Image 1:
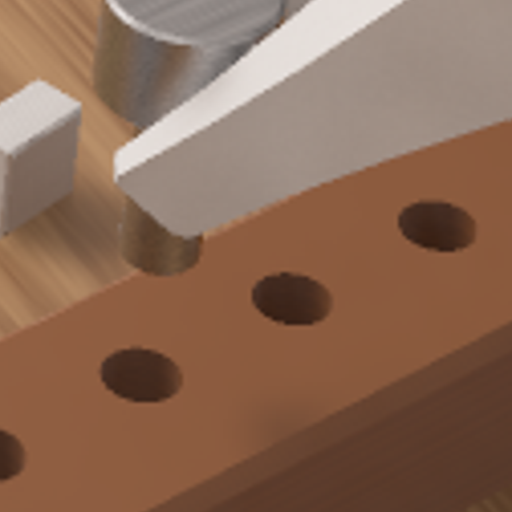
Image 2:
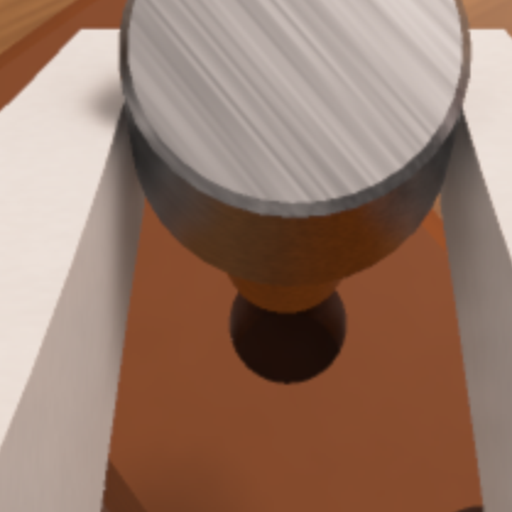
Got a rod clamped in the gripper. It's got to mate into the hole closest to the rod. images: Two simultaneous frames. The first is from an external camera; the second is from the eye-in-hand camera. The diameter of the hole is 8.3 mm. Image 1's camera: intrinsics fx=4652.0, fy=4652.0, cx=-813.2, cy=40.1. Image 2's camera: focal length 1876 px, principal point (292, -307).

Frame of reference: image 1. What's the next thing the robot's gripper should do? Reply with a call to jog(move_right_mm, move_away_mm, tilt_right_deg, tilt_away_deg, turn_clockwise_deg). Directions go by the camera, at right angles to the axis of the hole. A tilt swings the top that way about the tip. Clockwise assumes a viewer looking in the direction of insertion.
jog(0.0, 0.1, 0, -1, 0)
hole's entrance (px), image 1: (141, 375)
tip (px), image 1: (158, 254)
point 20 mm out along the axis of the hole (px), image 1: (162, 224)
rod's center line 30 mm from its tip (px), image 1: (191, 11)
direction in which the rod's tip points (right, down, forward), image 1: [0.02, 0.80, 0.60]
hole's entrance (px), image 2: (287, 323)
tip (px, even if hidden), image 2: (285, 251)
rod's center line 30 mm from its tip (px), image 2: (294, 61)
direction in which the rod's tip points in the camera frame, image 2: [-0.02, 0.56, 0.83]
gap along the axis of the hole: 16.1 mm
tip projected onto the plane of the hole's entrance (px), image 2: (286, 323)
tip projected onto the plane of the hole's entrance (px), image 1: (141, 376)

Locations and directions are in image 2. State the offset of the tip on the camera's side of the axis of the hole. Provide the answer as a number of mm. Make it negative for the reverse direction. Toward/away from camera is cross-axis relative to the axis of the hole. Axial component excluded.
0.0
